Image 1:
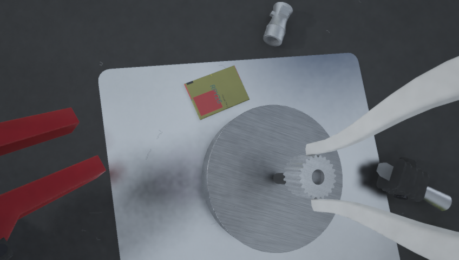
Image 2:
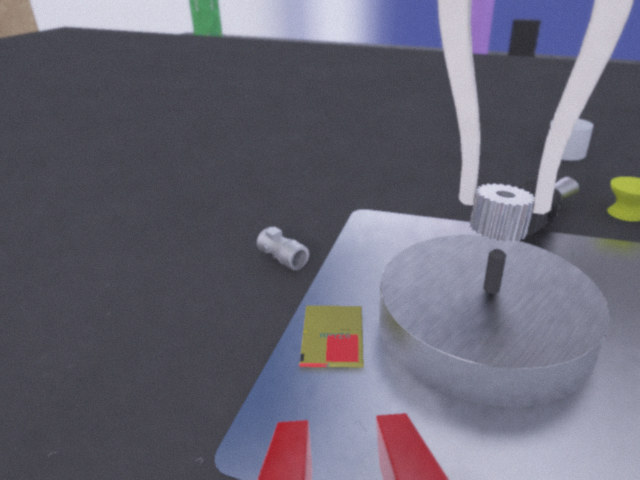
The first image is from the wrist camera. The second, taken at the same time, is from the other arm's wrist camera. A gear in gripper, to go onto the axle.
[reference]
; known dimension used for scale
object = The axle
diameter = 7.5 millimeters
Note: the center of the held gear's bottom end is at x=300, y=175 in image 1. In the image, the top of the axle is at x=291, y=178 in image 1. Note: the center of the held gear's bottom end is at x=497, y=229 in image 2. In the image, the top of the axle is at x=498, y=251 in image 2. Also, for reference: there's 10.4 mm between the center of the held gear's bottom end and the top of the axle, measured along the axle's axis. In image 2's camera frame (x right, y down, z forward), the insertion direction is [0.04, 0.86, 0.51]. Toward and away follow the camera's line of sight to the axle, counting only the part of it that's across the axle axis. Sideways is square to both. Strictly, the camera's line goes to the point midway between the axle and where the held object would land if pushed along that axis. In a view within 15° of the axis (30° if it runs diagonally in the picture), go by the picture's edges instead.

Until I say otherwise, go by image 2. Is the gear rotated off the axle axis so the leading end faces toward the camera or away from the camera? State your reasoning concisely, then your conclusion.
If it were straight, the gear would be seen about 61° from end-on
It's seen about 67° from end-on
Its tail end leans 67 - 61 = 6° away from the camera, so its leading end points toward the camera
So: toward
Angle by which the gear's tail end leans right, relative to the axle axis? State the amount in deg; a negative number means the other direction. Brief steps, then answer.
Leading end at x=497, y=229
10 mm back along its center line: x=502, y=207
If it were straight, that would be at x=500, y=208
The difference has a component of 1.5 px right
At about 2.51 px/mm, that's 1.5 / 2.51 = 0.6 mm
Its tail end leans asin(0.6 / 10) = 3° that way, so its leading end points left
So: +3
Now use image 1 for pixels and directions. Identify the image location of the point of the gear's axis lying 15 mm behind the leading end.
x=316, y=176
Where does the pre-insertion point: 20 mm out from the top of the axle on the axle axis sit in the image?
x=308, y=179
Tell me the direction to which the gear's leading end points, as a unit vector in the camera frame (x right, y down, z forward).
[-0.36, 0.09, 0.93]
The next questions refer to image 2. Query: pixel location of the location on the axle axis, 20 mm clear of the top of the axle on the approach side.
x=505, y=211
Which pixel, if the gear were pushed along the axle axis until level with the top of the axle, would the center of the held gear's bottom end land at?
x=493, y=249
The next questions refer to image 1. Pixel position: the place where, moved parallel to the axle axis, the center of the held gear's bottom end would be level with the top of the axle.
x=292, y=175
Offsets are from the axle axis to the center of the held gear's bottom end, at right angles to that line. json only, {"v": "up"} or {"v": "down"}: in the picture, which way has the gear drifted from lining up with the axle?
{"v": "up"}
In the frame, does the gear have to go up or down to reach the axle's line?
It has to go down in the frame.
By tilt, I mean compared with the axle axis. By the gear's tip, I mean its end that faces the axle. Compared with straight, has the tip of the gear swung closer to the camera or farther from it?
closer
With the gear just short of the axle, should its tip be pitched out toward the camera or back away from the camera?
Back away from the camera
